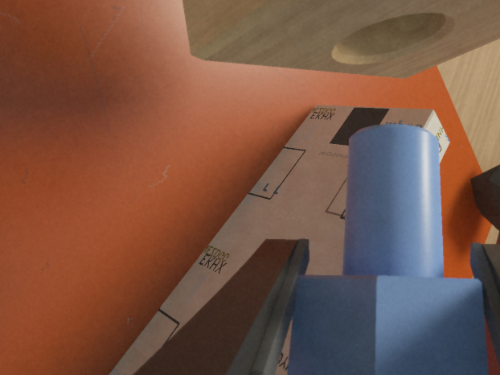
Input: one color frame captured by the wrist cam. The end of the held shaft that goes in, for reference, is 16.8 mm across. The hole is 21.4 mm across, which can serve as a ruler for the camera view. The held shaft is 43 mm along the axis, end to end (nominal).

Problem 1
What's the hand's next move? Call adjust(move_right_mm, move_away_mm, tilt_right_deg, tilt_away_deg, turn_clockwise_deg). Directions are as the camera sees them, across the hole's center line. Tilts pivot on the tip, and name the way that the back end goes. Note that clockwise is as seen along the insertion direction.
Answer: adjust(4.6, -3.0, 14, 13, 0)
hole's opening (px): (393, 41)
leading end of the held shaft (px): (393, 137)
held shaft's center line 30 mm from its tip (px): (392, 317)
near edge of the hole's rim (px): (389, 21)
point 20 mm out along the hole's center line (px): (421, 143)
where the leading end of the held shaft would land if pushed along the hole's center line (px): (371, 52)
